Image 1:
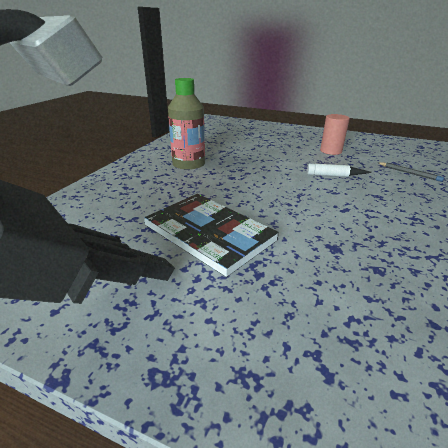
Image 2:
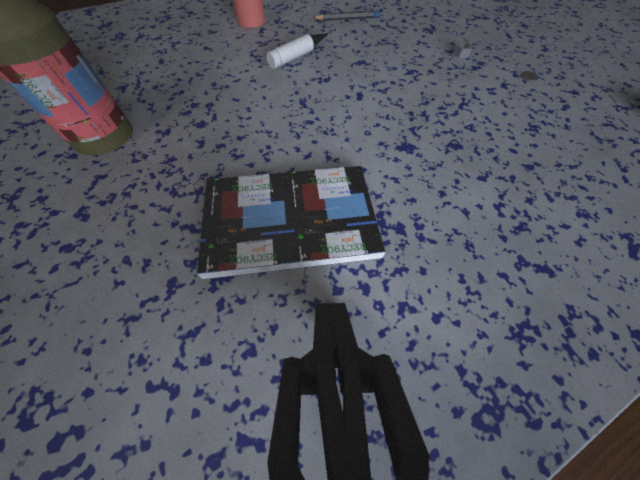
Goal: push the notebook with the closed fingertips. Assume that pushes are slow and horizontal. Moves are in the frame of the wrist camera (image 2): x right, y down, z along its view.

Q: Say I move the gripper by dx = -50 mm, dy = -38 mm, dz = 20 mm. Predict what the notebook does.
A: It slides, and turns clockwise by about 15° (seen from above).

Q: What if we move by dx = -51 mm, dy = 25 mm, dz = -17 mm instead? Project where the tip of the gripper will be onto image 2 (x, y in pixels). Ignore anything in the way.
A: [243, 364]
